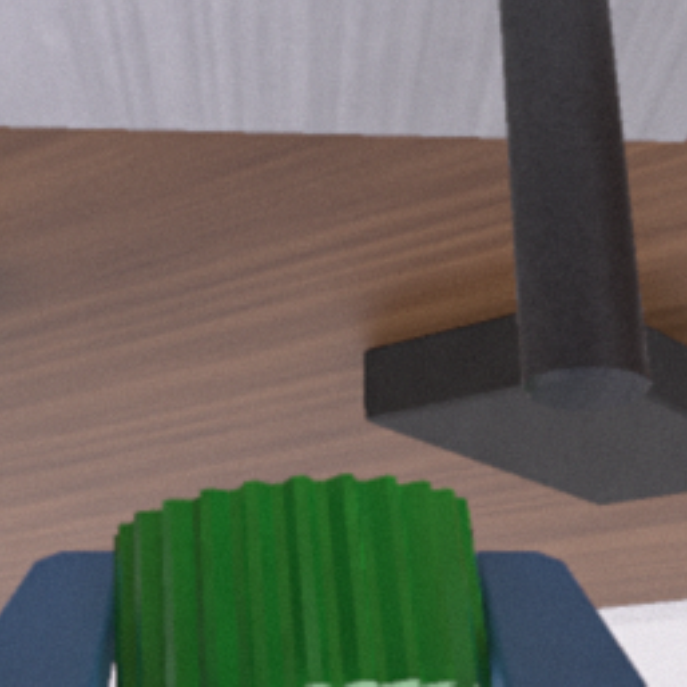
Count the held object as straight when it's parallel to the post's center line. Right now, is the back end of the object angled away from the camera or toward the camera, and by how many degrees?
Toward the camera, 2 degrees

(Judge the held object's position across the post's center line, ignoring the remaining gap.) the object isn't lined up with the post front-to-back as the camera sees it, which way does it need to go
forward, toward the camera

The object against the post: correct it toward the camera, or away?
toward the camera

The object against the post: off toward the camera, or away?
away

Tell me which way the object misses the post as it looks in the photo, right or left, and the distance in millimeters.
Left, 18.5 millimeters

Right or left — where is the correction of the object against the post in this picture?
Right

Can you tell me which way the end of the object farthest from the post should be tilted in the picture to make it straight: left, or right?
Left

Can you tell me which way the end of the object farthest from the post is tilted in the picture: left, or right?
Right
